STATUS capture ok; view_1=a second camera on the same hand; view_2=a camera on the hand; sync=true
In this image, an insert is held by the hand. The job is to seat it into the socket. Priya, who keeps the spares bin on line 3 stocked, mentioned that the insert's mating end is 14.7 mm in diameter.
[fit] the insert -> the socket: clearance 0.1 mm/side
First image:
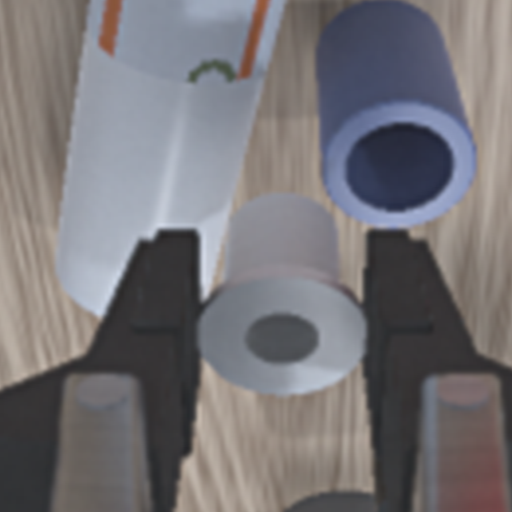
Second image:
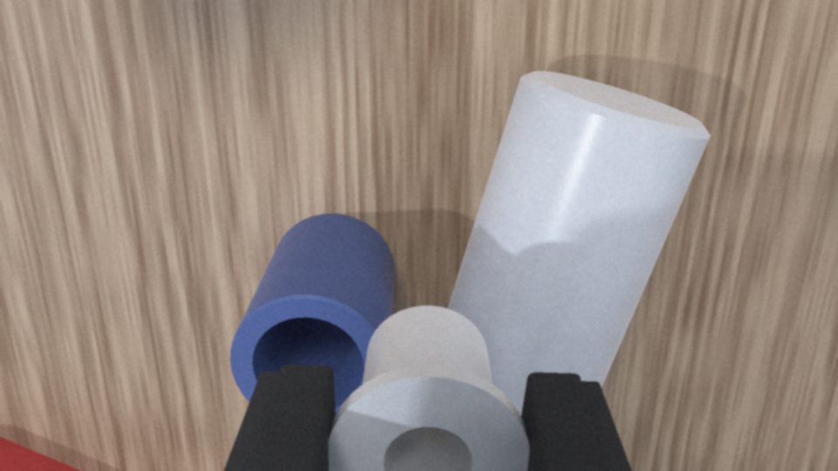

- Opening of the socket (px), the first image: (399, 168)
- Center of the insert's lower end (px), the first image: (282, 237)
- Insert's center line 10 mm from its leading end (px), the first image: (282, 289)
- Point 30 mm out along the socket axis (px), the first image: (425, 328)
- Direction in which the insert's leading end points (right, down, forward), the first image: [0.00, -0.50, 0.87]
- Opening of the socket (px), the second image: (308, 366)
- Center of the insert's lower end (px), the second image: (427, 359)
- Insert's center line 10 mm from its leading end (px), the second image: (427, 409)
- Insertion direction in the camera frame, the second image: [0.02, -0.38, 0.92]
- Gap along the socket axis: 7 mm
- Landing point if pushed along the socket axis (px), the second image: (426, 330)
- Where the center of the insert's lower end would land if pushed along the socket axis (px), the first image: (282, 204)
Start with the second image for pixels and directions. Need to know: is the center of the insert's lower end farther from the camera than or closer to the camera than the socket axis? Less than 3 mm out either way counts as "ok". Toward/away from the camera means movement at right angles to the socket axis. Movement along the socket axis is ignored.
Closer
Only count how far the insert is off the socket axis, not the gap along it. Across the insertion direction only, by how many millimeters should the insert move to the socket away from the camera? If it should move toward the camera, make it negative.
+8 mm
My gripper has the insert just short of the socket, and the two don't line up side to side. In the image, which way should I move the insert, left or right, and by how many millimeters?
Left, 15 mm
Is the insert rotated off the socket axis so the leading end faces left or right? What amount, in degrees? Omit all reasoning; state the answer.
0°
